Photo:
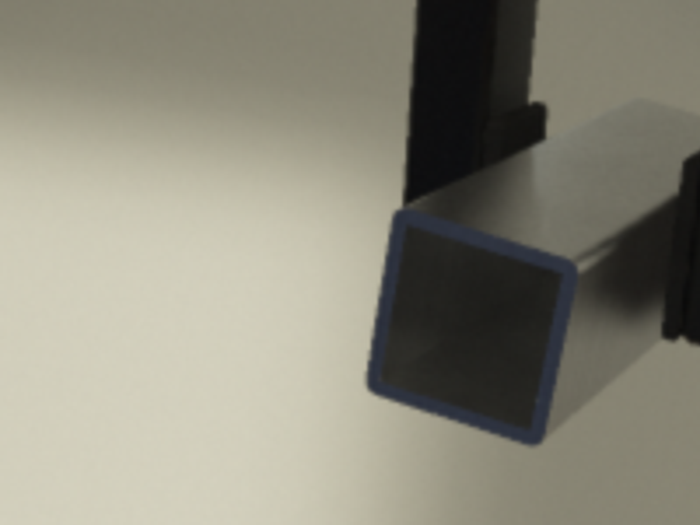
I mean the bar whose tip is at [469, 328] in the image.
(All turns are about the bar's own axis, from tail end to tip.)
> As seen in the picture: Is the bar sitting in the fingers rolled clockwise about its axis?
Yes
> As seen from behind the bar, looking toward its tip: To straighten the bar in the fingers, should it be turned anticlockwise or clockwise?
Clockwise
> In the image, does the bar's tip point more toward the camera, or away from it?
Toward
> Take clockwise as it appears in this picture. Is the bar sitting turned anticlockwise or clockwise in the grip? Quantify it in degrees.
Clockwise, 6 deg
